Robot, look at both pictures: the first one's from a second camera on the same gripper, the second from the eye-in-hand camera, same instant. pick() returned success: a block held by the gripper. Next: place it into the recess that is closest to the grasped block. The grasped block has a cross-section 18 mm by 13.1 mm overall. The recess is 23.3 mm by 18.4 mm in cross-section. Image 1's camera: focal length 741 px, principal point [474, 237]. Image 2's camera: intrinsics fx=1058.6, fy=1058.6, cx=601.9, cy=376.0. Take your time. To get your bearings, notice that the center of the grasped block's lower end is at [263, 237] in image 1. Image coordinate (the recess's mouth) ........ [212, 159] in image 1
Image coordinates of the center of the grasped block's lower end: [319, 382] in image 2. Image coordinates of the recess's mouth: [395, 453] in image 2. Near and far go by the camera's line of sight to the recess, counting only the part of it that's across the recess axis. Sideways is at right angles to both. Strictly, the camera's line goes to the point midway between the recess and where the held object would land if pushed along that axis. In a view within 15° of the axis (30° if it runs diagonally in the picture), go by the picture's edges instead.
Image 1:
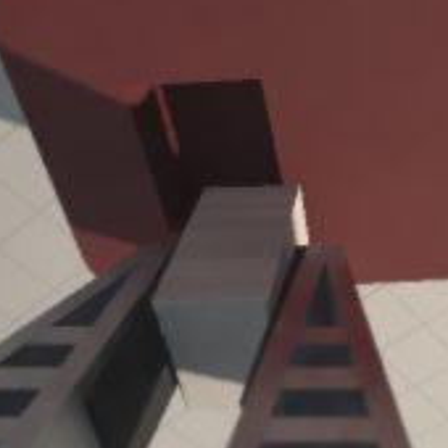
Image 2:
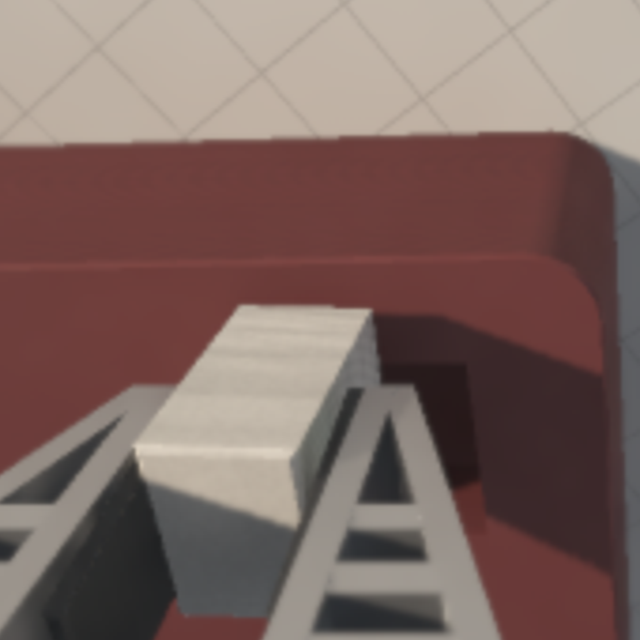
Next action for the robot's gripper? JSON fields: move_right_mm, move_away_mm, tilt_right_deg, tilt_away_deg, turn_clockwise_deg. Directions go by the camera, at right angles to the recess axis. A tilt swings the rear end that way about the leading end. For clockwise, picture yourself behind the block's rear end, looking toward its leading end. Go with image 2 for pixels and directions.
{"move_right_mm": 10.2, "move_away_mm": 7.6, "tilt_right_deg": 1, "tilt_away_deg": 1, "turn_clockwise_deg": -2}
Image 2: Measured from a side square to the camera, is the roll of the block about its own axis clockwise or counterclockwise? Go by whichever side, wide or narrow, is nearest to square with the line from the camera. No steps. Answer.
Counterclockwise
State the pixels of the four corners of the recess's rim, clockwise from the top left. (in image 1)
[122, 85], [260, 78], [291, 225], [169, 231]
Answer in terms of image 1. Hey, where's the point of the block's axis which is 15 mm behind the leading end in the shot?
[242, 303]
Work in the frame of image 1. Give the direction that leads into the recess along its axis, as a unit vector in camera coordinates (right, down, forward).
[-0.04, -0.56, 0.83]
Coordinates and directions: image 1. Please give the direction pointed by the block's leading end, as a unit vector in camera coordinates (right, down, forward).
[-0.05, -0.57, 0.82]
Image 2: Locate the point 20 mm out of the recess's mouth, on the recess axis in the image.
[352, 577]
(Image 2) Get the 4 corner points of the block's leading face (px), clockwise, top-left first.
[248, 308], [367, 311], [385, 451], [275, 448]
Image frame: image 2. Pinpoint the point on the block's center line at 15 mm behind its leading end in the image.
[273, 467]
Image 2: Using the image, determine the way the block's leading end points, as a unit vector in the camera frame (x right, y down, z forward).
[0.05, -0.51, 0.86]
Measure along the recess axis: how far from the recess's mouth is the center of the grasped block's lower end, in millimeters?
3.2 mm
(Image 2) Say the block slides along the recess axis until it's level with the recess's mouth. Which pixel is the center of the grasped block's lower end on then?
[327, 366]
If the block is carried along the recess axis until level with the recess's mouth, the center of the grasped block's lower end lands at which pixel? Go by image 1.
[267, 225]
